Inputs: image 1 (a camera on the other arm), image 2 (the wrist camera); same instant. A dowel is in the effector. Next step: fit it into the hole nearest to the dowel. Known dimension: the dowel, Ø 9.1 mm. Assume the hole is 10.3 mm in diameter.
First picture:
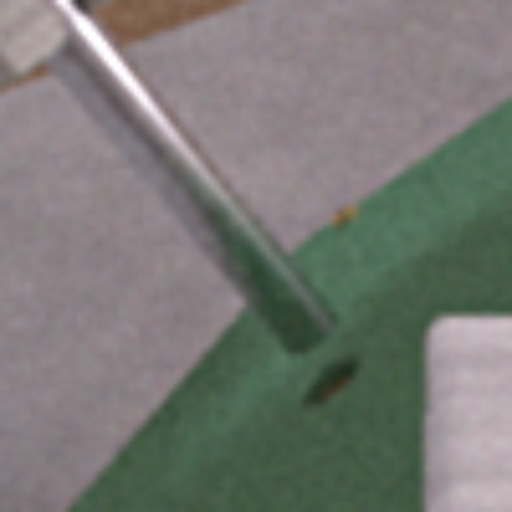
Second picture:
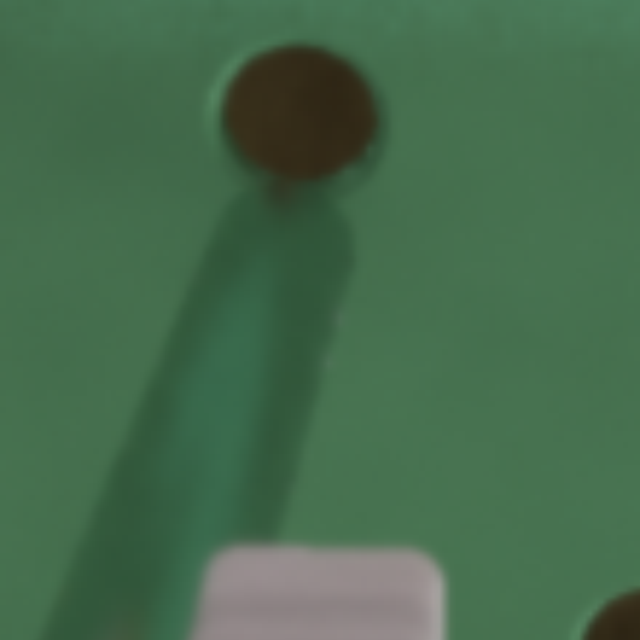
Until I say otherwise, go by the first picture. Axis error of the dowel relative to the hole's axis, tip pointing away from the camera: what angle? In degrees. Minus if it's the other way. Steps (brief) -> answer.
If it were straight, the dowel would be seen about 71° from end-on
It's seen about 70° from end-on
Its back end leans 71 - 70 = 1° toward the camera, so its tip points away from the camera
So: 1
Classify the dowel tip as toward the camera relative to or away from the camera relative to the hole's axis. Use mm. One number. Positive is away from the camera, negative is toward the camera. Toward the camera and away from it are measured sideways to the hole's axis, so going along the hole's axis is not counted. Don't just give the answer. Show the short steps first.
The first picture: tip at (314, 336), hole at (328, 380)
The second picture: tip at (285, 245), hole at (297, 123)
Let g be the gap along the axis, d the offset away from the first picture's camera, and s the offset to the right in the first picture
s ≈ 2.2 mm
In the first picture it looks 6.1 mm out along the axis: 0.94 g + 0.35 d = 6.1
In the second picture it looks 7.6 mm out along the axis: 0.34 g - 0.92 d + 0.18 s = 7.6
Solving: g = 8.3 mm, d = -4.8 mm
So: -4.8
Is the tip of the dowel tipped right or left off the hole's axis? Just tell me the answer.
right
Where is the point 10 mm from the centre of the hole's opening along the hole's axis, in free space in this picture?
(288, 328)
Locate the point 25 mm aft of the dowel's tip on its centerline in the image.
(204, 202)
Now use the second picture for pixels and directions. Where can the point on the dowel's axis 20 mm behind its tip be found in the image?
(237, 382)
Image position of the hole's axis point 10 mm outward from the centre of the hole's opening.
(282, 176)
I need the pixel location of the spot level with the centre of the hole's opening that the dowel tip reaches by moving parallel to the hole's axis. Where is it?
(296, 198)
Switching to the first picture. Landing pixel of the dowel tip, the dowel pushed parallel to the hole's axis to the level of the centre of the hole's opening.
(347, 380)
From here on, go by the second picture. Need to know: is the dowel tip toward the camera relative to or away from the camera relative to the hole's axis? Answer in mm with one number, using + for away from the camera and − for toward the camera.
5.2
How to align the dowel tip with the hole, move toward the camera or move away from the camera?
toward
